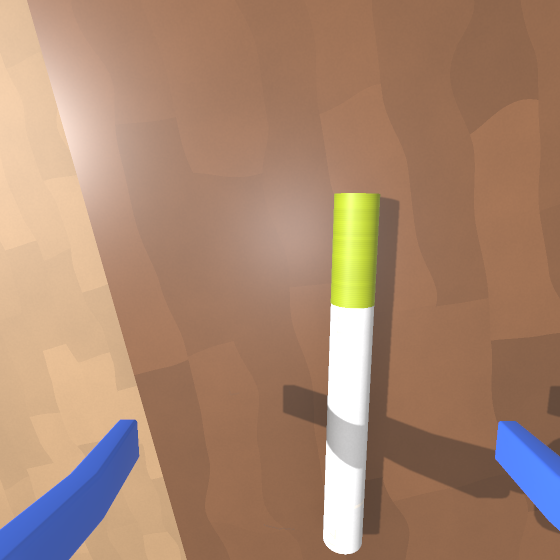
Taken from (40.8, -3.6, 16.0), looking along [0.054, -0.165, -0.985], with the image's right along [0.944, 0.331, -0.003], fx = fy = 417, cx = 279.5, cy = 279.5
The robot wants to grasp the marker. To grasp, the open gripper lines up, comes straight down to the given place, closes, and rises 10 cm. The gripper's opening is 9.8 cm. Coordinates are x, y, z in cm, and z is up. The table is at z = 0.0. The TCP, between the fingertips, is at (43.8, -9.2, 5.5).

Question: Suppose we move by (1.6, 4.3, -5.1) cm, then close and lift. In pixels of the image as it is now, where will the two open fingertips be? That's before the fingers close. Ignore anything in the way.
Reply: (255, 280) and (514, 281)

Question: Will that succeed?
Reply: Yes

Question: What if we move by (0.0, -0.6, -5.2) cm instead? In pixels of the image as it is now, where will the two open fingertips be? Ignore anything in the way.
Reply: (178, 380) and (424, 380)
